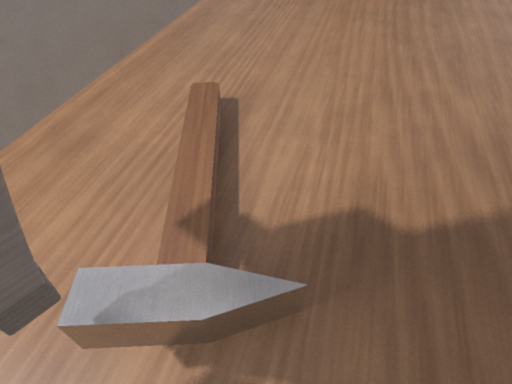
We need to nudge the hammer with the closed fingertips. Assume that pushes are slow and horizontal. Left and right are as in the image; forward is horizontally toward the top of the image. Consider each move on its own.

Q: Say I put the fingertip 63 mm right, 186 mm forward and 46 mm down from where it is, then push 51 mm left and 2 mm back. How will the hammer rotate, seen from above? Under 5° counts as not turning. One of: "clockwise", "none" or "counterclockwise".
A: counterclockwise

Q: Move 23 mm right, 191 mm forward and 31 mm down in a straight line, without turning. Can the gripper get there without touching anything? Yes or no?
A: Yes

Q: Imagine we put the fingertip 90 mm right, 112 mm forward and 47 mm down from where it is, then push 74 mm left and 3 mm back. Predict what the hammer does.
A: It slides, and turns counterclockwise by about 25° (seen from above).

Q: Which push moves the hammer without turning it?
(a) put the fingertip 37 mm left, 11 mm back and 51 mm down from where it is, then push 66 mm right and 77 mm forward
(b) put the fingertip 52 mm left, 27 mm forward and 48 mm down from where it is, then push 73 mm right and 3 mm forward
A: (b)

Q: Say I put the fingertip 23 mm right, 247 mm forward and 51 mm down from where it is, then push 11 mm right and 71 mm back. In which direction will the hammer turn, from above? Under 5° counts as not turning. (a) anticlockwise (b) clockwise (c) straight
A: c
